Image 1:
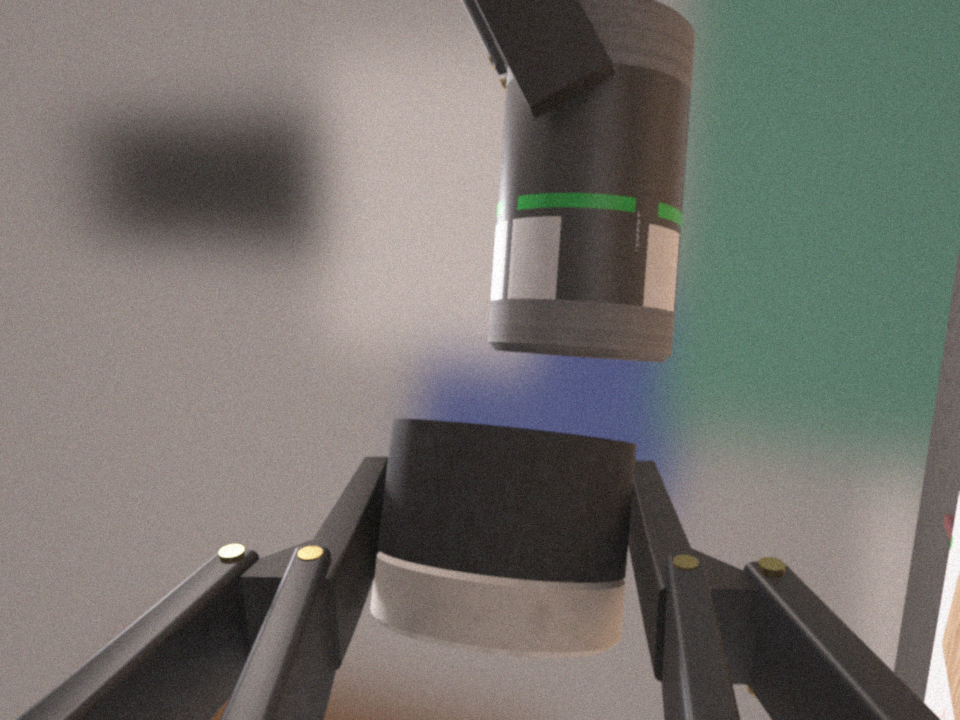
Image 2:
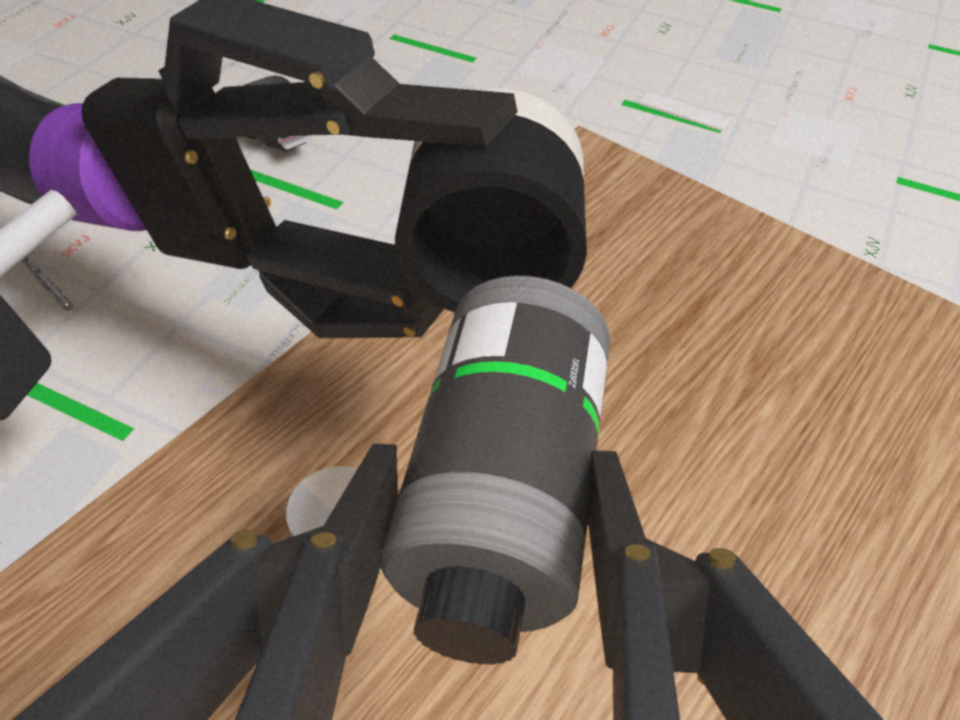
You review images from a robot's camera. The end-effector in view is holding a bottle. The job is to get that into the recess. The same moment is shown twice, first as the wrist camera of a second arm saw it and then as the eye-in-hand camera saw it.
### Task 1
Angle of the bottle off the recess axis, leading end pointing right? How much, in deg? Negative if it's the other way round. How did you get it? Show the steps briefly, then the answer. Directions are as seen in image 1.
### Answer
Leading end at (577,356)
50 mm back along its center line: (592,159)
If it were straight, that would be at (595,167)
The difference has a component of 4.5 px left
At about 3.92 px/mm, that's 4.5 / 3.92 = 1.1 mm
Its rear end leans asin(1.1 / 50) = 1° that way, so its leading end points right
=> +1
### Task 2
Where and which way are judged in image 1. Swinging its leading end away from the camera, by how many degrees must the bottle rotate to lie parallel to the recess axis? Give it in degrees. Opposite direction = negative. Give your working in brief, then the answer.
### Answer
Leading end at (577,356)
50 mm back along its center line: (592,159)
If it were straight, that would be at (595,167)
The difference has a component of 9.8 px closer to the camera
At about 1.48 px/mm, that's 9.8 / 1.48 = 6.6 mm
Its rear end leans asin(6.6 / 50) = 8° that way, so its leading end points farther from the camera
=> -8
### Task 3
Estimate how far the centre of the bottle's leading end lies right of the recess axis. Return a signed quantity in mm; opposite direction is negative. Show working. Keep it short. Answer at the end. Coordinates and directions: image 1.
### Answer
Leading end at (577,356), recess at (513,432)
Gap along the axis ≈ 21.2 mm
Pushed straight in, it lands at (570,440)
Its miss has a component of 56.7 px right
Scale that way ≈ 4.11 px/mm
Offset = 56.7 / 4.11 = 13.8 mm
=> +13.8
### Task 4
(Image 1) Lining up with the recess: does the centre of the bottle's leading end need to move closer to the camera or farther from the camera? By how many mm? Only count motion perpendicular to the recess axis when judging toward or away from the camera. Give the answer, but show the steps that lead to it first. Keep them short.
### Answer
Image 1: leading end at (577,356), recess at (513,432)
Image 2: leading end at (531,330), recess at (490,252)
Let g be the gap along the axis, d the offset away from image 1's camera, and s the offset to the right in image 1
s ≈ 13.8 mm
In image 1 it looks 20.8 mm out along the axis: 1.0 g - 0.04 d = 20.8
In image 2 it looks 13.8 mm across the axis (right is positive): 0.96 d + 0.28 s = 13.8
Solving: g = 21.2 mm, d = 10.4 mm
=> closer, 10.4 mm
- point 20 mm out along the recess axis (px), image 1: (522,350)
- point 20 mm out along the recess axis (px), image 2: (486,298)
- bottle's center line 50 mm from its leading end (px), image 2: (501,472)
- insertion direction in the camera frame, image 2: [0.06, -0.75, 0.66]
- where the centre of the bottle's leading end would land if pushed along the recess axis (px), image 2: (532,281)
